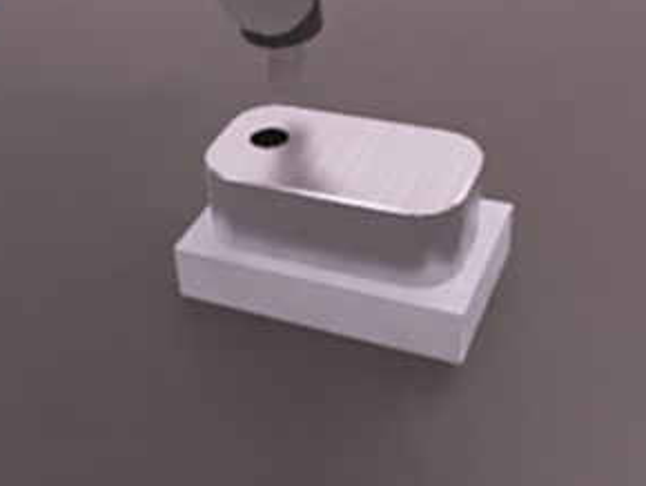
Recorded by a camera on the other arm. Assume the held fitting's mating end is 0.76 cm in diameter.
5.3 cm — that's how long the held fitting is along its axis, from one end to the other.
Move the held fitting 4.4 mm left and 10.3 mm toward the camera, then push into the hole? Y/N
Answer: No. Swing the held fitting's tail end 5° away from the camera, pivoting on its bottom. Then make that move, and guide it straight in.
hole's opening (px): (269, 137)
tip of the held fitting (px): (287, 84)
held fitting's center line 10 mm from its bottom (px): (283, 41)
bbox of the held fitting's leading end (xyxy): [268, 74, 307, 95]
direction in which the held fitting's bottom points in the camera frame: [0.13, 0.75, 0.65]
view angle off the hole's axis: 58°
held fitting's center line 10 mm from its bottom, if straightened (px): (284, 38)
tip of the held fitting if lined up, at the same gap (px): (266, 113)
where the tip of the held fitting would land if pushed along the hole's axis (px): (289, 109)
